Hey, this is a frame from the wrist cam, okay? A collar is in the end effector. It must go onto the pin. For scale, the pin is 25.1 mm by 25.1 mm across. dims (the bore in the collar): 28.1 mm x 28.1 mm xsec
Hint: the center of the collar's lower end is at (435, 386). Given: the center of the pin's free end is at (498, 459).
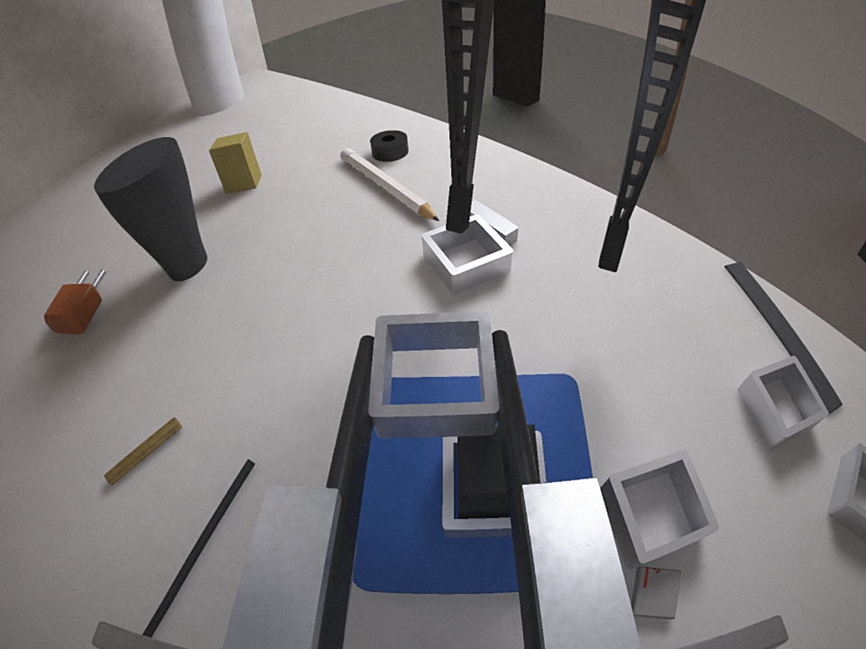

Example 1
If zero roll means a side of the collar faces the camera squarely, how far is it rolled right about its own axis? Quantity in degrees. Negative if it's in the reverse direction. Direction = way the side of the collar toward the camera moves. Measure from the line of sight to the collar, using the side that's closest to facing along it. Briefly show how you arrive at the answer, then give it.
Across its leading end, its midline runs from (379, 387) to (491, 384)
Square to the camera, that would run from (379, 391) to (491, 380)
So it's rolled about 4° left
So: -4
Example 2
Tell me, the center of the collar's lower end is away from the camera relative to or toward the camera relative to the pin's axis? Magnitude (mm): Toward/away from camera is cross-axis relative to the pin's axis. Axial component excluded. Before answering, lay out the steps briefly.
Leading end at (435, 386), pin at (498, 459)
Gap along the axis ≈ 7.6 mm
Pushed straight on, it lands at (436, 398)
Its miss has a component of 60.8 px away from the camera
Scale that way ≈ 2.84 px/mm
Offset = 60.8 / 2.84 = 21.4 mm
So: 21.4 mm away
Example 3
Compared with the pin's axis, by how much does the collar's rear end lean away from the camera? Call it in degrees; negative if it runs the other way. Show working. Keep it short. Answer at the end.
Leading end at (435, 386)
10 mm back along its center line: (433, 369)
If it were straight, that would be at (433, 369)
The difference has a component of 0.0 px toward the camera
At about 2.85 px/mm, that's 0.0 / 2.85 = 0.0 mm
Its rear end leans asin(0.0 / 10) = 0° that way
So: 0
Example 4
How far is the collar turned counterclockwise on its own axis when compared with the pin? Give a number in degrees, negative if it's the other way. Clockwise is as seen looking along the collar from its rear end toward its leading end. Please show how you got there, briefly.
Across its leading end, its midline runs from (379, 387) to (491, 384)
Matched to the pin, that would run from (379, 386) to (491, 385)
So it's rolled about 1° counterclockwise
So: 1
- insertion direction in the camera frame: [0.05, 0.62, 0.78]
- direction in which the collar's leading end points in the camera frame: [0.05, 0.62, 0.78]
